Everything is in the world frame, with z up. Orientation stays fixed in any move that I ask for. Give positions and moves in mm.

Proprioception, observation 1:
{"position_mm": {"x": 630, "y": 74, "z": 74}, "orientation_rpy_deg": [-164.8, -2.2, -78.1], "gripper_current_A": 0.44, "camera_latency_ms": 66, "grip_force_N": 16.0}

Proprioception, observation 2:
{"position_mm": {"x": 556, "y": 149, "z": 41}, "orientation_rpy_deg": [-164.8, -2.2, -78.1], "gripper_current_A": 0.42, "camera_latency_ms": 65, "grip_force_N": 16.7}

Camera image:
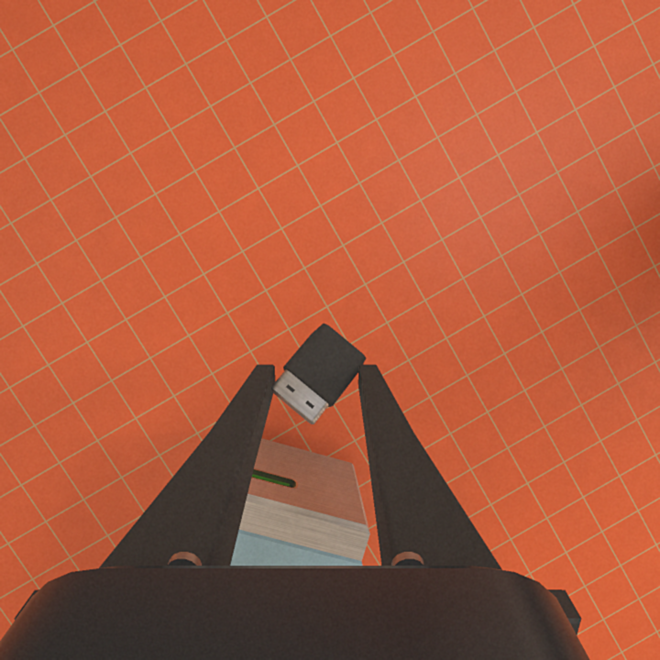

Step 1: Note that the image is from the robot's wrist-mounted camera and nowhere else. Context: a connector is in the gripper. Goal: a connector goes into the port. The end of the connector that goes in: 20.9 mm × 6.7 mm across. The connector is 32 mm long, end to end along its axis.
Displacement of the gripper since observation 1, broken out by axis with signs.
{"x": -74, "y": 75, "z": -33}

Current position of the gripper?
{"x": 556, "y": 149, "z": 41}
